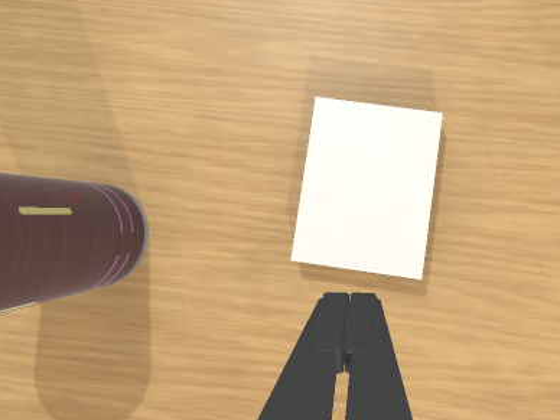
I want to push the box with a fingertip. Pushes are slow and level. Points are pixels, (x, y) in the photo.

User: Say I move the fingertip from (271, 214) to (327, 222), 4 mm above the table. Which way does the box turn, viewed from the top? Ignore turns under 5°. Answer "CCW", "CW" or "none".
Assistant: CCW
